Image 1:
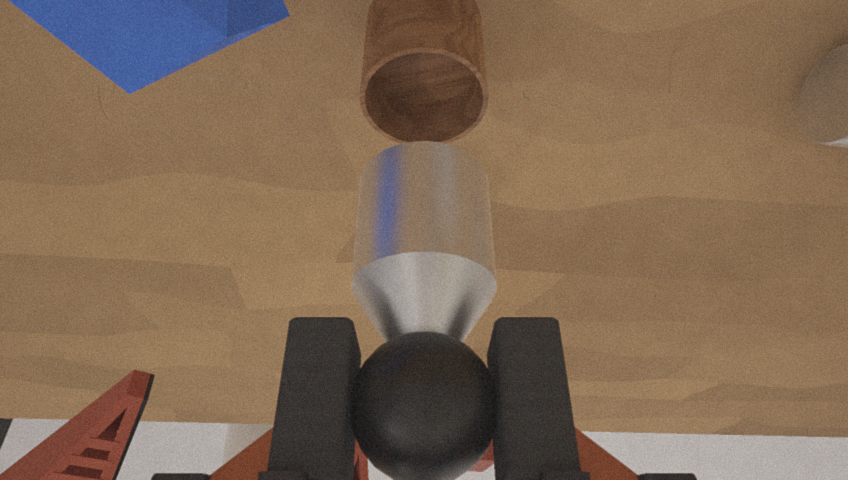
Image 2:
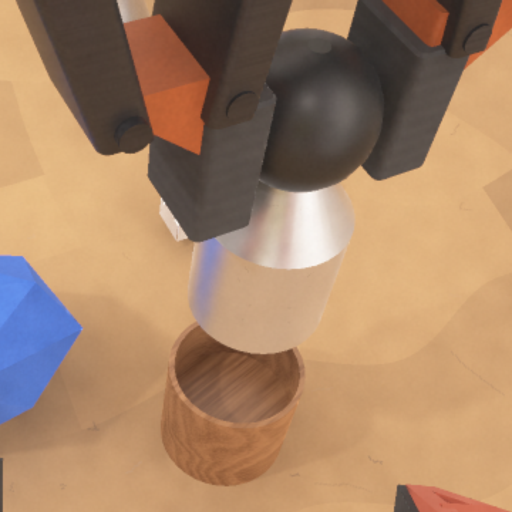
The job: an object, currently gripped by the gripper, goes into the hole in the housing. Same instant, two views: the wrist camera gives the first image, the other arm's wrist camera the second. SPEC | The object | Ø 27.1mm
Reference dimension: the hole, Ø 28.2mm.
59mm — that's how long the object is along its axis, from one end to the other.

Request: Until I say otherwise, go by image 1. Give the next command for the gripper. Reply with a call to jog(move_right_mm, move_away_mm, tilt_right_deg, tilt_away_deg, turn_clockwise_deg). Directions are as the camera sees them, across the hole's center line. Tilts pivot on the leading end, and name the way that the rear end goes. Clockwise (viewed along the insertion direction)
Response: jog(0.0, 0.0, 0, 0, 0)
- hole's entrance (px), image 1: (424, 102)
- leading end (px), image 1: (424, 184)
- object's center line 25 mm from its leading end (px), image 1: (424, 287)
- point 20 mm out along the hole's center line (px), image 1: (424, 165)
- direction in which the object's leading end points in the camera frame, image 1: [0.00, -0.83, 0.56]
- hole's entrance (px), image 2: (237, 367)
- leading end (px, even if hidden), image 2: (255, 298)
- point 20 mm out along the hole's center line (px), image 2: (250, 314)
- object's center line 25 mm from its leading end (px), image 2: (277, 211)
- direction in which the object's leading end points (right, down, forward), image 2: [-0.07, 0.57, 0.82]
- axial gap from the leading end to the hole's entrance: 25.4 mm
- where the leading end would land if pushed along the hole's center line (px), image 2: (237, 367)
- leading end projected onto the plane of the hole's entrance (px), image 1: (424, 102)
